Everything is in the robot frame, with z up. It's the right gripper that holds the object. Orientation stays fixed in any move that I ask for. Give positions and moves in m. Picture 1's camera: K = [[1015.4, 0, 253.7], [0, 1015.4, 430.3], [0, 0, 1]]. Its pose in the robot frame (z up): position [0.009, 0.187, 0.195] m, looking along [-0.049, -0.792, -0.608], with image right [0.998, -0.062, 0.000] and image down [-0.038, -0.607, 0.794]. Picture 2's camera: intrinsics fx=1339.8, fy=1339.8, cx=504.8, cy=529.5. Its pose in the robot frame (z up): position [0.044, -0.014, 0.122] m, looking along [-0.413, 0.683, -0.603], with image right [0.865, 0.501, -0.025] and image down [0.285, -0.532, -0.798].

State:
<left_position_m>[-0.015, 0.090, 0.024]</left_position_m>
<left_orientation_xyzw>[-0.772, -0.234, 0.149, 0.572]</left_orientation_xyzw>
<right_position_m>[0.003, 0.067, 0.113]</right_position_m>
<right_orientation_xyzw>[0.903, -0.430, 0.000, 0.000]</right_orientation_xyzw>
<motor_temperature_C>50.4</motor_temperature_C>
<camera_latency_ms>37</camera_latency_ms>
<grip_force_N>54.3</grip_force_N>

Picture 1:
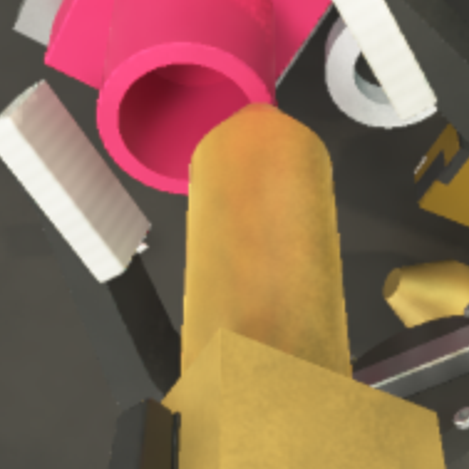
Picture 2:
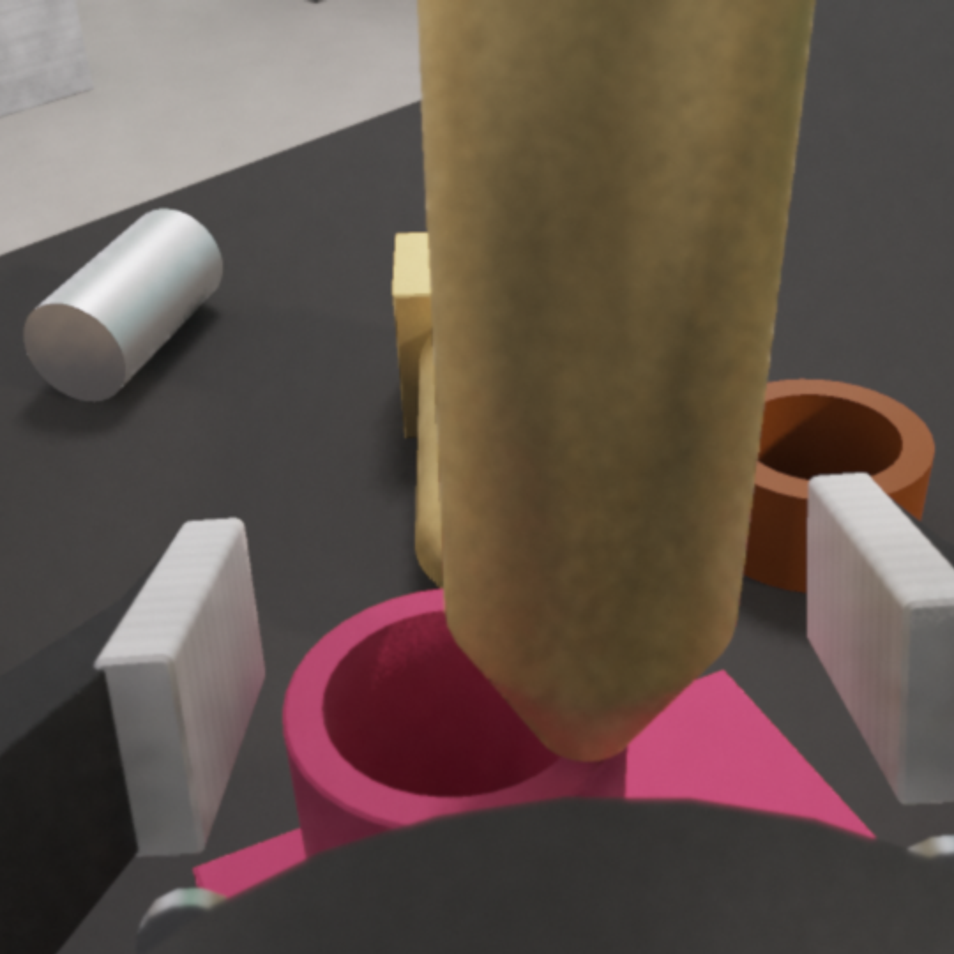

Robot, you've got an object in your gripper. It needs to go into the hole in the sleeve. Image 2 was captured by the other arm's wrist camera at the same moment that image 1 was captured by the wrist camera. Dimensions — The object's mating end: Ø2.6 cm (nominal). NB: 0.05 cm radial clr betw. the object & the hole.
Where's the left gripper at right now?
[-0.015, 0.090, 0.024]

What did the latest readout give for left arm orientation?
[-0.772, -0.234, 0.149, 0.572]
